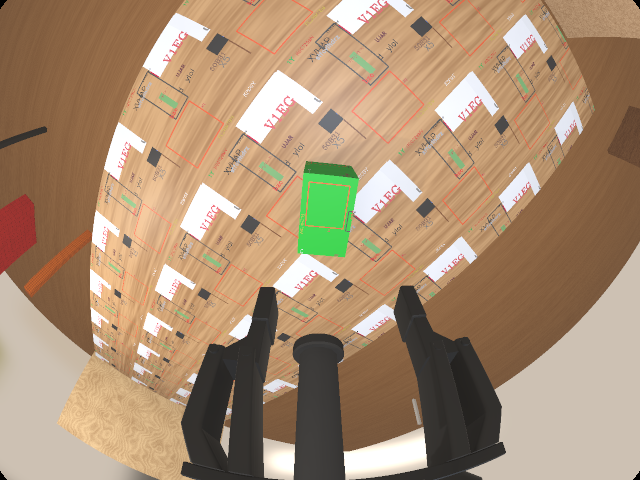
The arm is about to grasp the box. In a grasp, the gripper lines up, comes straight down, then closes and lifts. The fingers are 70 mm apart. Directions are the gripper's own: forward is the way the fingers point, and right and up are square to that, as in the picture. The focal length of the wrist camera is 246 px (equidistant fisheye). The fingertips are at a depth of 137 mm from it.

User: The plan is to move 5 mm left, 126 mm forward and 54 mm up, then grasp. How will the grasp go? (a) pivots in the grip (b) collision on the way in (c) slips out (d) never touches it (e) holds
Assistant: c
